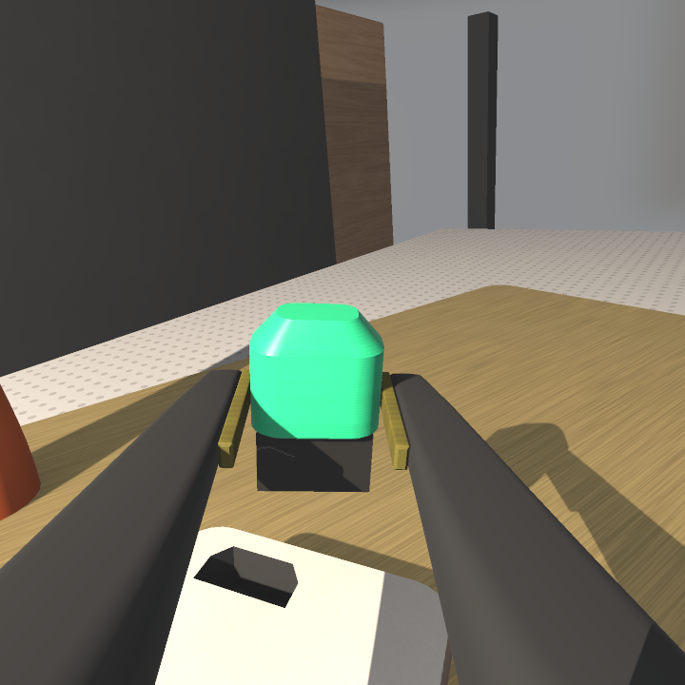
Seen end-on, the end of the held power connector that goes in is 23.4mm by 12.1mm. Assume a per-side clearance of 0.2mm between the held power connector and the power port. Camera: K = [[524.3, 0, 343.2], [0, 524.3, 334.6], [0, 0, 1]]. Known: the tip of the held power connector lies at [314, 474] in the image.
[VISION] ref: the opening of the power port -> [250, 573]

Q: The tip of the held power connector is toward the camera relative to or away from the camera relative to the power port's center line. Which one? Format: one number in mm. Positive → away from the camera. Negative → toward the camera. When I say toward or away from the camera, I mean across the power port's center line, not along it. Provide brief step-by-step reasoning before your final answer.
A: Tip at [314, 474], power port at [250, 573]
Gap along the axis ≈ 29.4 mm
Pushed straight in, it lands at [311, 577]
Its miss has a component of 8.0 px toward the camera
Scale that way ≈ 3.27 px/mm
Offset = 8.0 / 3.27 = 2.4 mm
=> -2.4

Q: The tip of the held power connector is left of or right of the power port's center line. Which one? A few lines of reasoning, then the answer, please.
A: Tip at [314, 474], power port at [250, 573]
Gap along the axis ≈ 29.4 mm
Pushed straight in, it lands at [311, 577]
Its miss has a component of 60.8 px right
Scale that way ≈ 4.2 px/mm
Offset = 60.8 / 4.2 = 14.5 mm
=> right

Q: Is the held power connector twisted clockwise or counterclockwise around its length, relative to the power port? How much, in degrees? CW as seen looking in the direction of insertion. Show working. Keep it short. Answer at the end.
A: Across its tip, its midline runs from [260, 474] to [367, 475]
Matched to the power port, that would run from [265, 463] to [365, 487]
So it's rolled about 21° counterclockwise
=> 21 degrees counterclockwise

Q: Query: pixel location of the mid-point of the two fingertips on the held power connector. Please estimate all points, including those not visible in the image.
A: [316, 379]

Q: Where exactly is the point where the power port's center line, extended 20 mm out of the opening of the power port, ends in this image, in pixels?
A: [248, 505]

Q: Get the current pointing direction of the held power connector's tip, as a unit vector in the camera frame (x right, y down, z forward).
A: [-0.04, 0.93, 0.36]

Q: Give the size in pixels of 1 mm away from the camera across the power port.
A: 3.2
